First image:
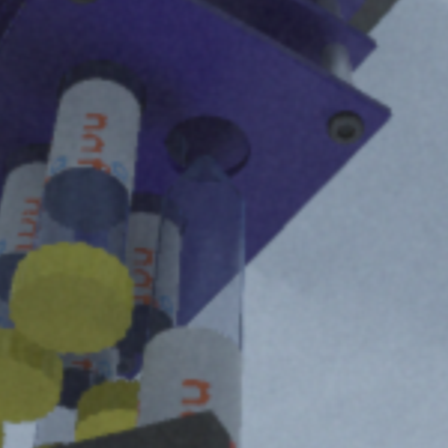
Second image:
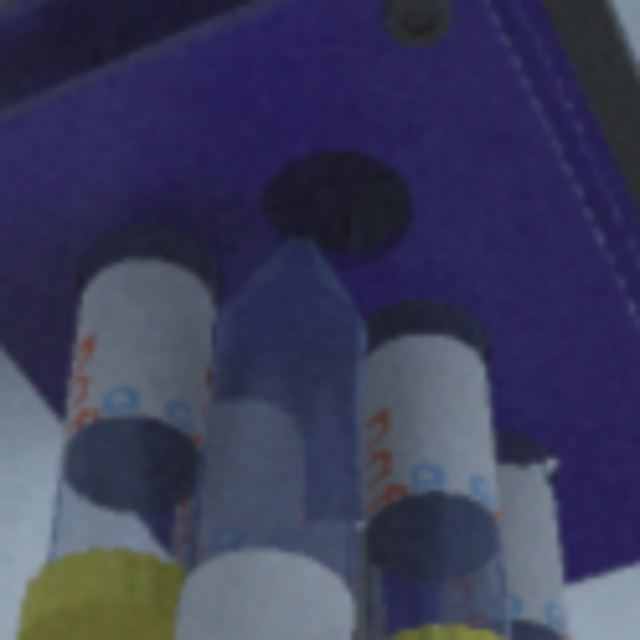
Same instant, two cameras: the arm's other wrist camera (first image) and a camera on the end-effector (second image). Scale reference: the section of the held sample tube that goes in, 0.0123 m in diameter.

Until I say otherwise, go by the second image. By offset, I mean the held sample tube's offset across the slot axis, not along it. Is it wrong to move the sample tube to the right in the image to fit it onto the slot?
No

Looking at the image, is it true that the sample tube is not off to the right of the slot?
Yes

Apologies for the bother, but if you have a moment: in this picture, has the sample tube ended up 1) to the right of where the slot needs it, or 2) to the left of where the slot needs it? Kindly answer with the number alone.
2

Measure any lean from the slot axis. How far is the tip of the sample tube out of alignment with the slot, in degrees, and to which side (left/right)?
3.1 degrees, right

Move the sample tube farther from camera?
Yes

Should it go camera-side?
No.

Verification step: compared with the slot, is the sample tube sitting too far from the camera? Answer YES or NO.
NO
